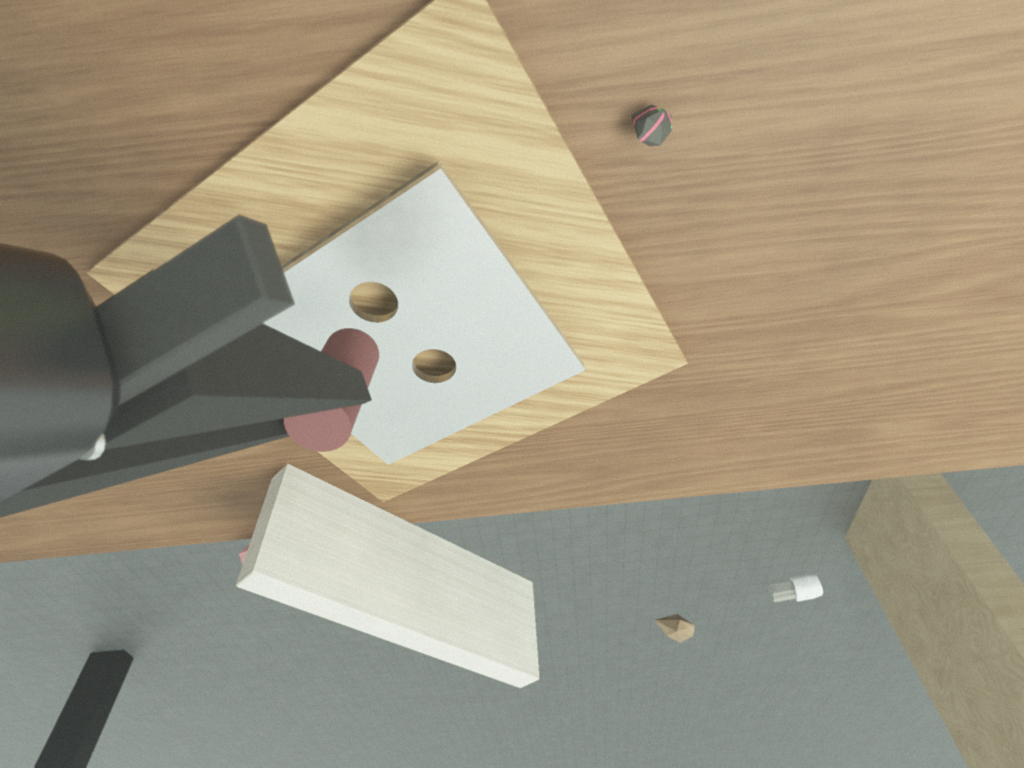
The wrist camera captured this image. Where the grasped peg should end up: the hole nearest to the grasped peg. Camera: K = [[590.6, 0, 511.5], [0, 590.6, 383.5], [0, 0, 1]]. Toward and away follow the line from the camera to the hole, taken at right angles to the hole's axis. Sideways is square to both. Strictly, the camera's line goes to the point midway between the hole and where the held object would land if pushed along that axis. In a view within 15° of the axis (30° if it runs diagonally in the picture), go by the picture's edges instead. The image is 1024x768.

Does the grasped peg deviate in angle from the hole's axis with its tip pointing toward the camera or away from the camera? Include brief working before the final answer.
If it were straight, the grasped peg would be seen about 40° from end-on
It's seen about 31° from end-on
Its tail end leans 40 - 31 = 9° toward the camera, so its tip points away from the camera
Answer: Away
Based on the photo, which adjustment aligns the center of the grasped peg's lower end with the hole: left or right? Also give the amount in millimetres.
3.0 mm right
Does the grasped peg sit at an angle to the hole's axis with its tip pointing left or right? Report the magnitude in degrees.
5° right
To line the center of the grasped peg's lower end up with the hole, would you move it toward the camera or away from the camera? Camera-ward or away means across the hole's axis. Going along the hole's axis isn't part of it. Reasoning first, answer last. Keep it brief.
Tip at (352, 352), hole at (373, 302)
Gap along the axis ≈ 35.7 mm
Pushed straight in, it lands at (367, 293)
Its miss has a component of 7.1 px toward the camera
Scale that way ≈ 2.16 px/mm
Offset = 7.1 / 2.16 = 3.3 mm
Answer: Away
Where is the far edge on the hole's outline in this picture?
(368, 321)
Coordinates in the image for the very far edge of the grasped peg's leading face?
(346, 374)
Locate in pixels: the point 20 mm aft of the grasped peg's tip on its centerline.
(338, 382)
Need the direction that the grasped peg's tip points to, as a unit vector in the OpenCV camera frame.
[-0.01, -0.51, 0.86]
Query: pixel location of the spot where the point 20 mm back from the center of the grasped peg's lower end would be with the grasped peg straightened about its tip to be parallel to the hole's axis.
(341, 392)
